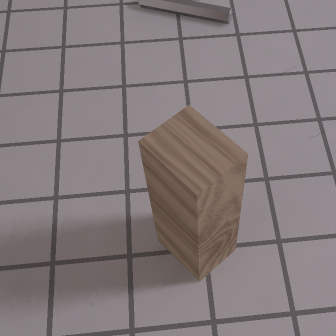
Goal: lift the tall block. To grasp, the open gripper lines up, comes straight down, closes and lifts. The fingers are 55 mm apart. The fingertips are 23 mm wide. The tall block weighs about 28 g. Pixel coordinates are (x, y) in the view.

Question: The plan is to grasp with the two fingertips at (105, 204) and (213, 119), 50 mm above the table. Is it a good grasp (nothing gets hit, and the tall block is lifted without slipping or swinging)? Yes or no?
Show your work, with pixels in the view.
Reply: Way in: clear.
The fingers overlap it by 24 mm from their tips.
Width at the pads: 22 mm
Once gripped, the pads press on it head-on.
Weight: about 28 g
Center of mass: (195, 204), 12 mm horizontally from the middle of where it's gripped
The pads can hold that.
Answer: Yes
